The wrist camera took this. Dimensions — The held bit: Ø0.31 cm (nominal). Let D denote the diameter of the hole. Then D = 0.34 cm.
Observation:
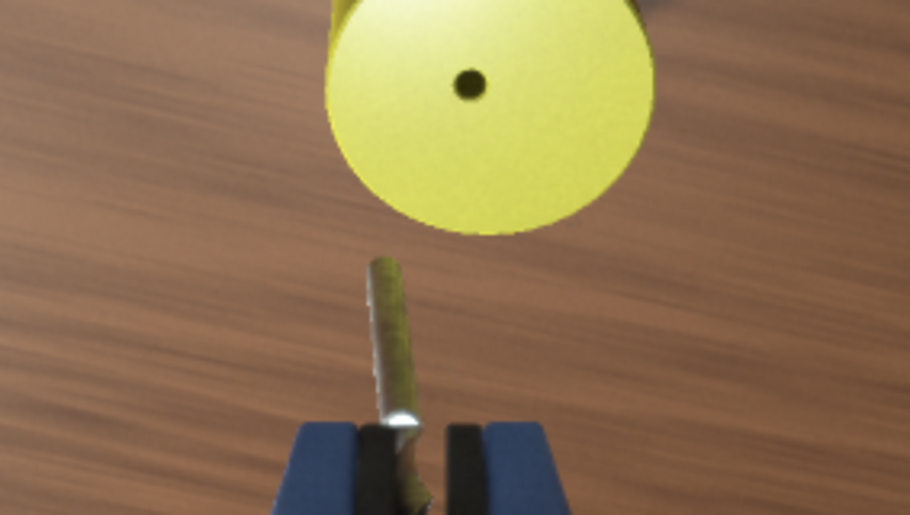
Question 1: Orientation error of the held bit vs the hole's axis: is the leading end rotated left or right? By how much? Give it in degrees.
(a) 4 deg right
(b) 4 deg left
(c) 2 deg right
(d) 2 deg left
b

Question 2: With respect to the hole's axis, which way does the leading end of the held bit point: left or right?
left

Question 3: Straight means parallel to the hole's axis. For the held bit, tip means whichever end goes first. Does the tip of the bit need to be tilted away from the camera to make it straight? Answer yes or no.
no

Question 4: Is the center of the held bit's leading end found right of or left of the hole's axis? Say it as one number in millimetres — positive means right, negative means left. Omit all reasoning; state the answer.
-9.0

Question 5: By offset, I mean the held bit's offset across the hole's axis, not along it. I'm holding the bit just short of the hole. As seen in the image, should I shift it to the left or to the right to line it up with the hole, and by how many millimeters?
To the right, 9.0 mm

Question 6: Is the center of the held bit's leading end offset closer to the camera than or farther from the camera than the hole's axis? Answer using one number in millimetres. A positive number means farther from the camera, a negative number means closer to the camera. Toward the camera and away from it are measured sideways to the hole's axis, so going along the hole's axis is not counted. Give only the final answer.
1.8
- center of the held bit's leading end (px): (383, 271)
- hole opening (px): (471, 85)
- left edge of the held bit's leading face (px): (366, 272)
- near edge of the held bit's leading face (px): (382, 254)
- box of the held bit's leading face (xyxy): [366, 254, 401, 287]
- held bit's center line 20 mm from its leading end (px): (398, 403)
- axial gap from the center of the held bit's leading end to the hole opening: 29.5 mm
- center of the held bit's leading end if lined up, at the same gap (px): (486, 249)
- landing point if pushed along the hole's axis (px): (386, 104)
